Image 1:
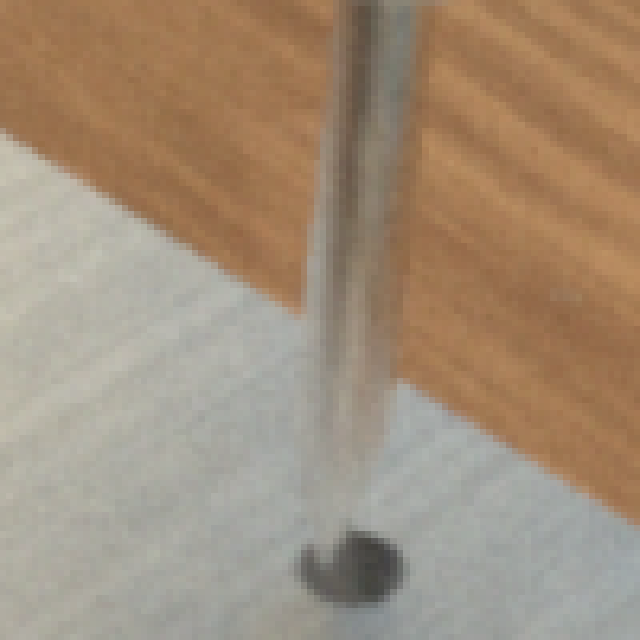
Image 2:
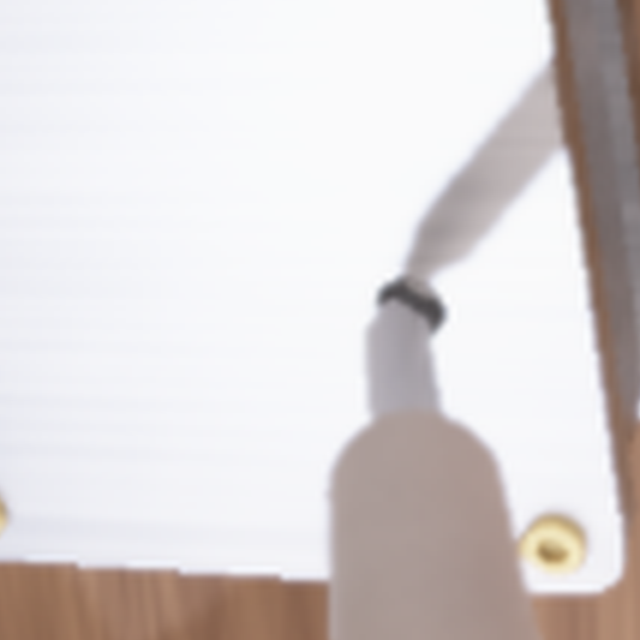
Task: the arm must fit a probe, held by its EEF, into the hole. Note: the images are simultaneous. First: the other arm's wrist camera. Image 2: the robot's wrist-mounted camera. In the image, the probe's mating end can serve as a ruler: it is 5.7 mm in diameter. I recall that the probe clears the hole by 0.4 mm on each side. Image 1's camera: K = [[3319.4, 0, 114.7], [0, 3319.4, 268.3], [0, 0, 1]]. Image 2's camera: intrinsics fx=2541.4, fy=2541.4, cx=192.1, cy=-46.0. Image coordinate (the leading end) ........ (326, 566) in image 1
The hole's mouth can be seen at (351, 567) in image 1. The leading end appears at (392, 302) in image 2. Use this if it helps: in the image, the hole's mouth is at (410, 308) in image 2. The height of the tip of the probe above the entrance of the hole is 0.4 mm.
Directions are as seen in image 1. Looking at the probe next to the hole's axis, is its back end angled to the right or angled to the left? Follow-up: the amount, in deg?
3° right
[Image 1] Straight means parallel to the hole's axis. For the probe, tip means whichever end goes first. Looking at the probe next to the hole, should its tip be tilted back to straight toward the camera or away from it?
Its tip should be tilted back away from the camera.
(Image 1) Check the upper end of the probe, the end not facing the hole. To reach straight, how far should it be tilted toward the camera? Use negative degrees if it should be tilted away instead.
22°
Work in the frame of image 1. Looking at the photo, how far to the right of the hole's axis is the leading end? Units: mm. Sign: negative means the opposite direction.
-1.5
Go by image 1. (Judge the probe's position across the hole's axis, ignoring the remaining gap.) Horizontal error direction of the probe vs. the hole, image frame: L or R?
L
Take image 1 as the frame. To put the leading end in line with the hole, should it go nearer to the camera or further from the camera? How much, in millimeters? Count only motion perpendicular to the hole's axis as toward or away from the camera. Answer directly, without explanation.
0.5 mm further
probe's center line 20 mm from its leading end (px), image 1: (361, 237)
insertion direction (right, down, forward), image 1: [0.00, 0.78, 0.62]
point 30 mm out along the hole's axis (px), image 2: (310, 543)
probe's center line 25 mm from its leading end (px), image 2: (407, 425)
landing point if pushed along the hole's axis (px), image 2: (393, 300)
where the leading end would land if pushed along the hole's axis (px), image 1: (325, 571)
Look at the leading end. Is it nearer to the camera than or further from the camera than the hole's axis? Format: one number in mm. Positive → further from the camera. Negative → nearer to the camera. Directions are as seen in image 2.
-0.1
